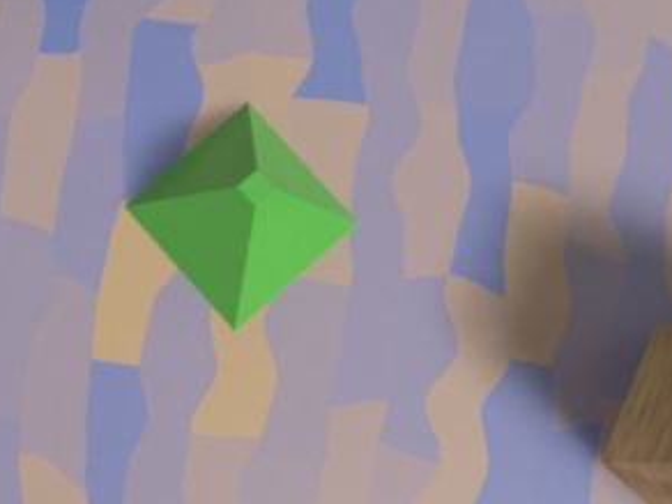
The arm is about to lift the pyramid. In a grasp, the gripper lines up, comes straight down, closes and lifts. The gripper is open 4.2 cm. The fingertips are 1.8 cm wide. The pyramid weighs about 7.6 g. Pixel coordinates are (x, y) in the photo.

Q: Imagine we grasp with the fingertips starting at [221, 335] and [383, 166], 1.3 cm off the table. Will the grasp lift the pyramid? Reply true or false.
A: false
